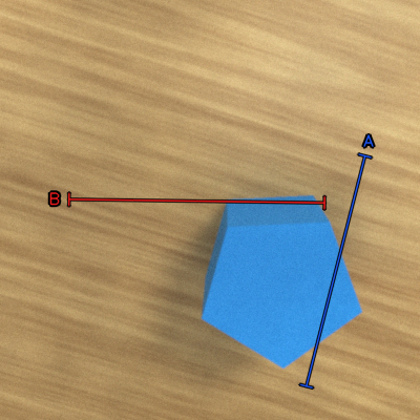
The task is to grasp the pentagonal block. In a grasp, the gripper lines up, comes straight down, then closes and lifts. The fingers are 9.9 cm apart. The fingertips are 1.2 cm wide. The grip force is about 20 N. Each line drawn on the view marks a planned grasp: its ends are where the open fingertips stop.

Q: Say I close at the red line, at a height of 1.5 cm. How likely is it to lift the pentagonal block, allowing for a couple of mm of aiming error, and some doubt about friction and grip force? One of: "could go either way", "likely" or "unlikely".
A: unlikely
